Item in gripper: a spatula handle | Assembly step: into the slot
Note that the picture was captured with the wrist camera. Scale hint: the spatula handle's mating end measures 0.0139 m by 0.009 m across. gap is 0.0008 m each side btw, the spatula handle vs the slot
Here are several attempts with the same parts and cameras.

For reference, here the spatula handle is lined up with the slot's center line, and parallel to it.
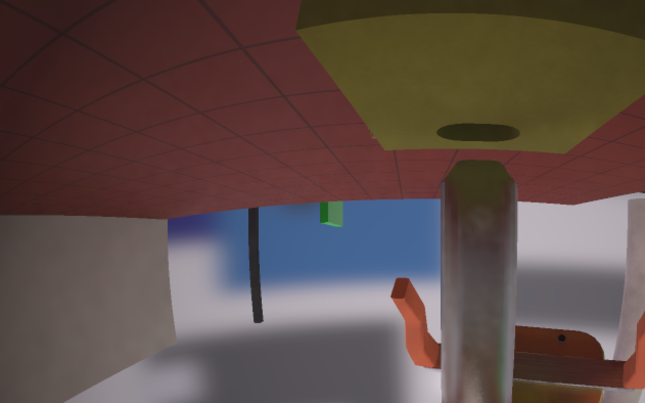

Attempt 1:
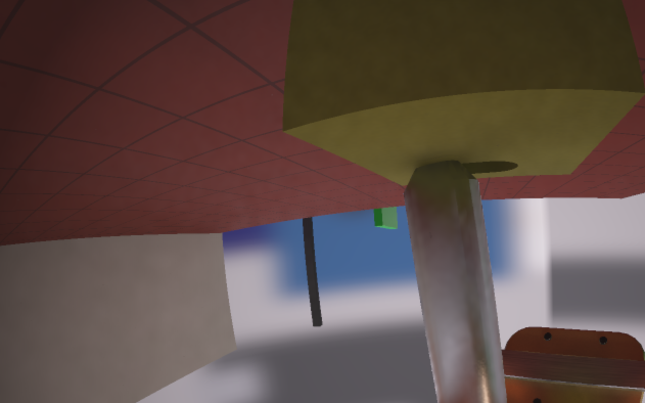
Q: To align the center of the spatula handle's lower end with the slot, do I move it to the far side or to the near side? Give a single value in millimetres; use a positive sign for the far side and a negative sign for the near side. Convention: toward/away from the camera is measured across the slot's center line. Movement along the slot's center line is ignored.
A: 6.3
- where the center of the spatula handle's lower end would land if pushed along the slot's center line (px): (437, 163)
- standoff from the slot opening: 0.5 mm

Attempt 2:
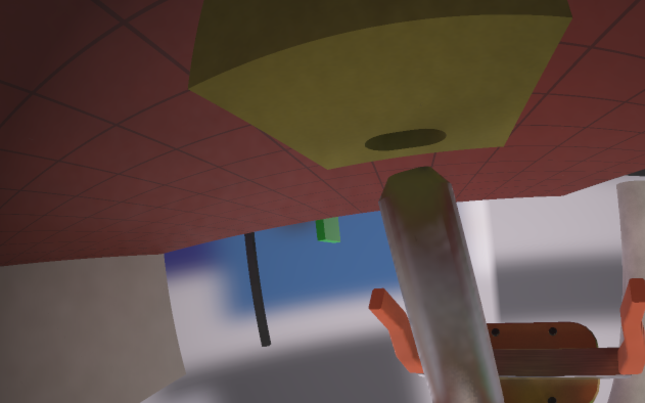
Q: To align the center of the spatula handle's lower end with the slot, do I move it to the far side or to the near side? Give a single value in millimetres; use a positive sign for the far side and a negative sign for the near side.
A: -0.4
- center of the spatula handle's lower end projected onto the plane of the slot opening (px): (406, 140)
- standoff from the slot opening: 6.5 mm

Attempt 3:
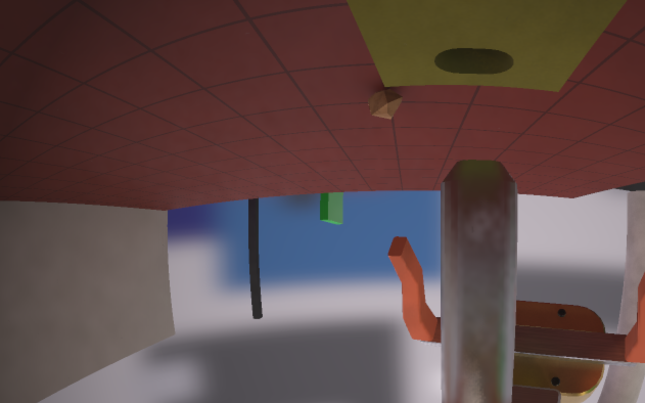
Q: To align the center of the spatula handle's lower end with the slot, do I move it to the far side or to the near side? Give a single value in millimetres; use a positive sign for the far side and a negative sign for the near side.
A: 0.1
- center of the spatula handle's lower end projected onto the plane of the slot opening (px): (478, 61)
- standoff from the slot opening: 21.6 mm

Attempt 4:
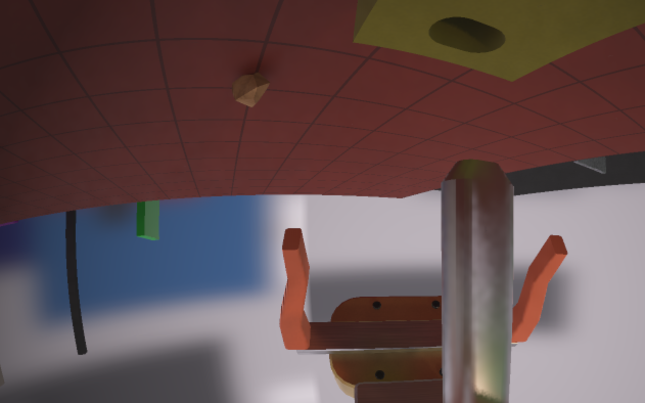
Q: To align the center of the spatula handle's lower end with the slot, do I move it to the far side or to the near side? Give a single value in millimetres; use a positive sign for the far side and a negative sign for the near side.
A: -3.4
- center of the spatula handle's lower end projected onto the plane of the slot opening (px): (474, 44)
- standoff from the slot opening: 26.3 mm

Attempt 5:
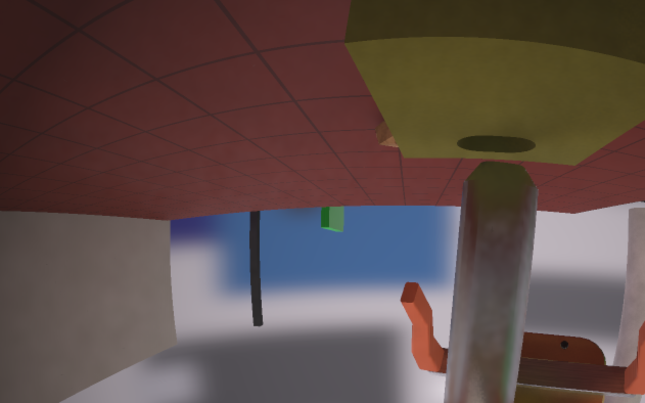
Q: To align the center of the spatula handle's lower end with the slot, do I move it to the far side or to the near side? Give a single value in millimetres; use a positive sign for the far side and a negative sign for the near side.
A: 2.7
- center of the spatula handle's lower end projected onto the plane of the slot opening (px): (502, 140)
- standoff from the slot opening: 5.1 mm

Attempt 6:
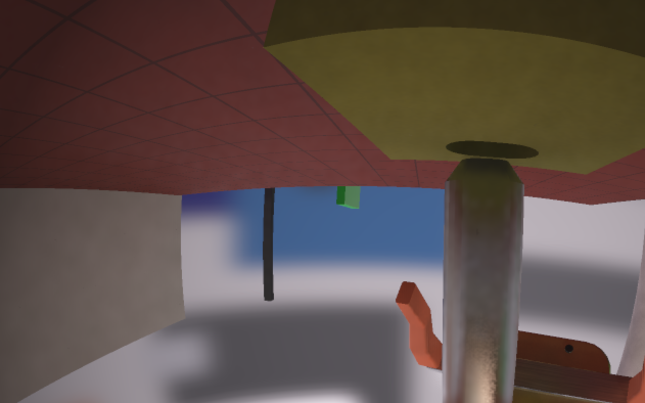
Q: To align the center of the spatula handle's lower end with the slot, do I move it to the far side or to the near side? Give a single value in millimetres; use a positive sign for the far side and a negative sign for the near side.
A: -3.6
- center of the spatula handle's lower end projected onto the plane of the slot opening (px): (485, 154)
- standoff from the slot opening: 1.3 mm

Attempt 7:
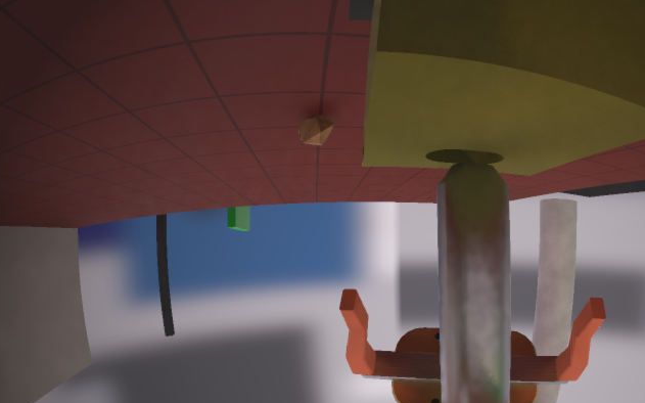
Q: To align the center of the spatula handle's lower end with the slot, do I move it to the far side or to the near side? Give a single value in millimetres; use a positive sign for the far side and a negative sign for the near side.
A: 0.6
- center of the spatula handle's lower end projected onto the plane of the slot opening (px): (472, 156)
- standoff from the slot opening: 2.2 mm
